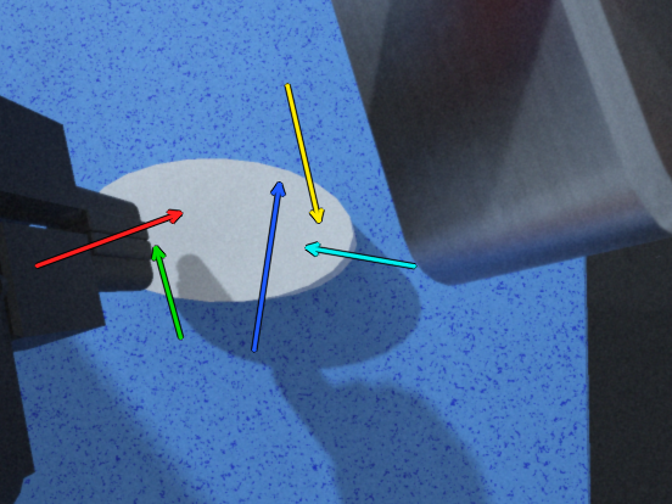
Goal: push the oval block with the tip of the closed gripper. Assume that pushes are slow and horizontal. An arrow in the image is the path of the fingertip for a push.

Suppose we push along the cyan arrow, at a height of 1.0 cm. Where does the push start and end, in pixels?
From [414, 266] to [307, 247]

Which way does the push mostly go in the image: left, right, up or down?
left

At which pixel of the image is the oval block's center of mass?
[229, 233]

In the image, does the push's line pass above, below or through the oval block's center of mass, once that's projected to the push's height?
Through it

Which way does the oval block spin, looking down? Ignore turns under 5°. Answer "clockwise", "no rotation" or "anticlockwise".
no rotation
